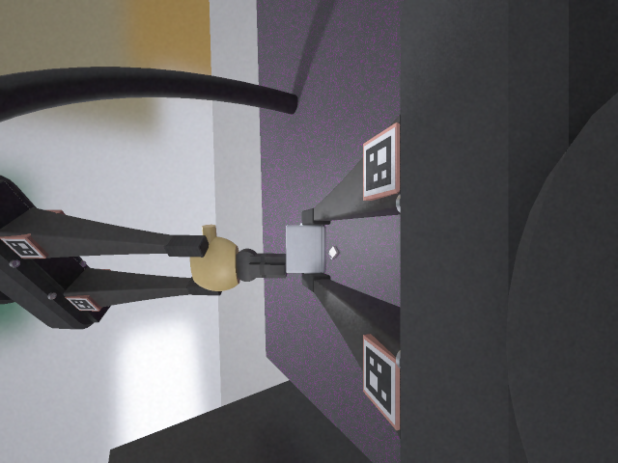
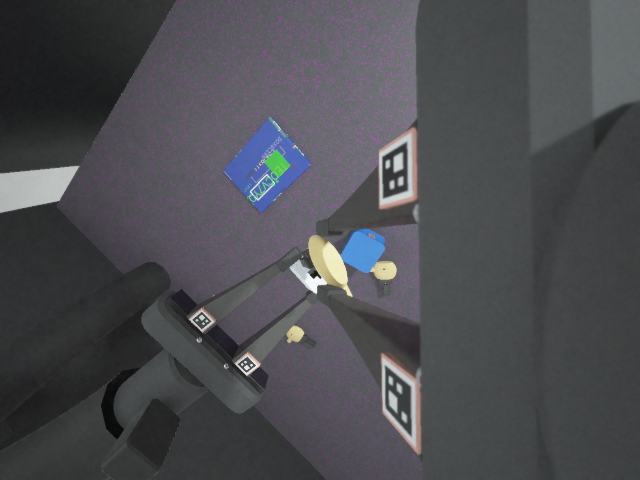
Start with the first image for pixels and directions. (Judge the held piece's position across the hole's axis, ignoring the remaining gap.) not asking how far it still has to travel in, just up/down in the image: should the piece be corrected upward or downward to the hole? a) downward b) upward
b

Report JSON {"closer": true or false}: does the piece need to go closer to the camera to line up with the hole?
{"closer": true}

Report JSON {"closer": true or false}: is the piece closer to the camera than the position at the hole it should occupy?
{"closer": false}
